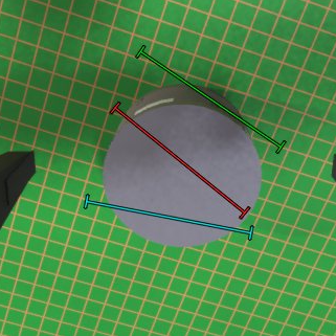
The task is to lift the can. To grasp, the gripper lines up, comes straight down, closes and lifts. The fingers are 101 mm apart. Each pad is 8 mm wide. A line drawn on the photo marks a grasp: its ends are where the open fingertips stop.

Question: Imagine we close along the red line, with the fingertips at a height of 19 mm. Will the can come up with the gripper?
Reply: Yes.
